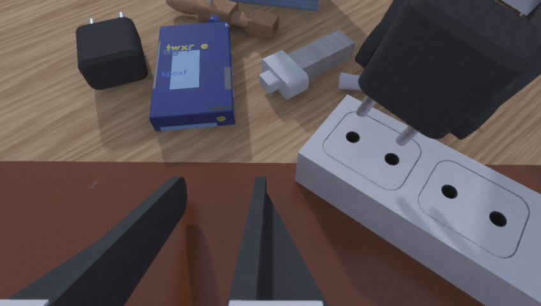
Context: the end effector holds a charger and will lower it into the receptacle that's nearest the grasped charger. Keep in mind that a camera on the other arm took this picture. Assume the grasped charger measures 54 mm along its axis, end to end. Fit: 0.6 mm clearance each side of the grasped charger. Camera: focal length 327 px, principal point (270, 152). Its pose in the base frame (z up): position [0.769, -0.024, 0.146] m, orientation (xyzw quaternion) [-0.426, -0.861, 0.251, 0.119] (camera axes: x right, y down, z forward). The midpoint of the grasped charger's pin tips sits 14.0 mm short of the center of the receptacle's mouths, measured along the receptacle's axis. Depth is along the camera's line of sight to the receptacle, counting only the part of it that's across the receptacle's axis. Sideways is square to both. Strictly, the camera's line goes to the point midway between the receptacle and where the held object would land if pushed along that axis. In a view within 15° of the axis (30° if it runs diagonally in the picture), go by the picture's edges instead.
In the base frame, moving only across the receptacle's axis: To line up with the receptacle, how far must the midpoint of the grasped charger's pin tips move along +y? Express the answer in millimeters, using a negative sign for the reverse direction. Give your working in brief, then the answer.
Move right ≈ 0.5 mm, along [-0.15, 0.99, 0.00]
Move to the far side ≈ -0.4 mm, along [-0.99, -0.15, 0.00]
y: 0.5 × 0.99 + -0.4 × -0.15 = 0.6 mm
So: 0.6
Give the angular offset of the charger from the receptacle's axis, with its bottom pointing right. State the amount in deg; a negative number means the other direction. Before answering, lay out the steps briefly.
Bottom at (380, 127)
50 mm back along its center line: (468, 26)
If it were straight, that would be at (430, 17)
The difference has a component of 39.4 px right
At about 3.93 px/mm, that's 39.4 / 3.93 = 10.0 mm
Its tail end leans asin(10.0 / 50) = 12° that way, so its bottom points left
So: -12
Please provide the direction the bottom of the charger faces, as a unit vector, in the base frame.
[0.08, -0.19, -0.98]
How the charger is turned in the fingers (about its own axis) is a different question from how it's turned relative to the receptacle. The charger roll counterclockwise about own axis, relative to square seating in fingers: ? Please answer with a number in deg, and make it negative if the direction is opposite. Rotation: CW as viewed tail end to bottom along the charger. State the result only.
3
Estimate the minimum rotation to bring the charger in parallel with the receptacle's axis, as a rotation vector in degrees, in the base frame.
[11, 5, 0]
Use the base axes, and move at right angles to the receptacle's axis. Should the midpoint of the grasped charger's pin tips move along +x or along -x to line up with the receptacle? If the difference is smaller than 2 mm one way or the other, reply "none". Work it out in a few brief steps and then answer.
Move right ≈ 0.5 mm, along [-0.15, 0.99, 0.00]
Move to the far side ≈ -0.4 mm, along [-0.99, -0.15, 0.00]
x: 0.5 × -0.15 + -0.4 × -0.99 = 0.3 mm
So: none
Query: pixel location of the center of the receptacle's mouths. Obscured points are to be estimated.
(371, 147)
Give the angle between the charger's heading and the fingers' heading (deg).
90
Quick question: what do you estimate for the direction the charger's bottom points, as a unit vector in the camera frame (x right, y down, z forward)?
[-0.19, 0.48, 0.85]
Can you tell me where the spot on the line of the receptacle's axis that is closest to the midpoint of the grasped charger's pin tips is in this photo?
(380, 128)
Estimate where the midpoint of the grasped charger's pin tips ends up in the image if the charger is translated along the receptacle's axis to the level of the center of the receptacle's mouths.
(371, 146)
